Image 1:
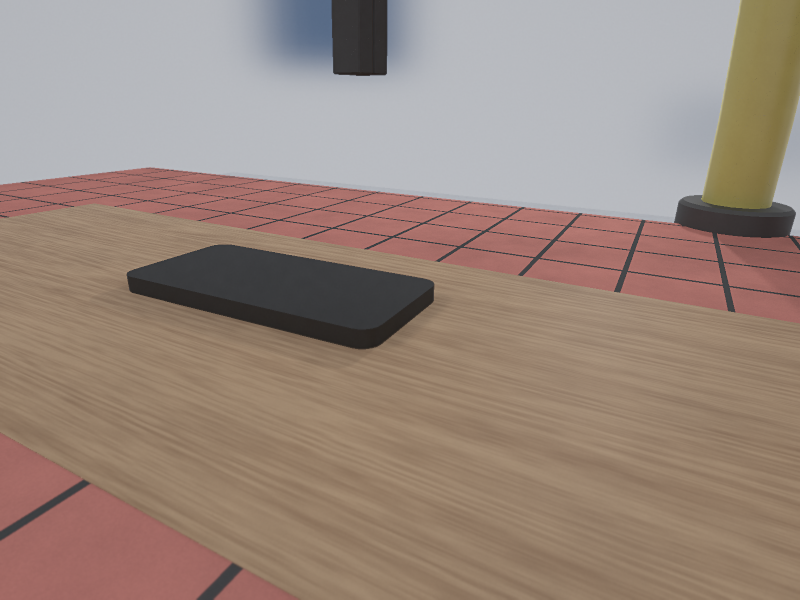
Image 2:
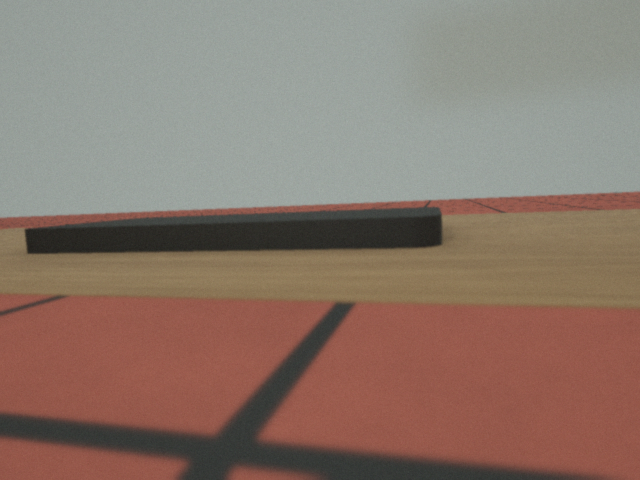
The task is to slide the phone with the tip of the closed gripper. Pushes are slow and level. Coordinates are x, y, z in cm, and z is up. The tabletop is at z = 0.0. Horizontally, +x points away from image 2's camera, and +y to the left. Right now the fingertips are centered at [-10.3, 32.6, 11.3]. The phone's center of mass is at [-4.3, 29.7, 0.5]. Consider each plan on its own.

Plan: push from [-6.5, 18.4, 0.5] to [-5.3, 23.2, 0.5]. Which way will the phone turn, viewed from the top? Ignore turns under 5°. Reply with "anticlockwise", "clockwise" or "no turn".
no turn

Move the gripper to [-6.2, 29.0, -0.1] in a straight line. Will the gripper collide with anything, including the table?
Yes.

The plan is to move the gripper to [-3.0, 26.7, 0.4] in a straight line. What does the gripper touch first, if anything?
The phone
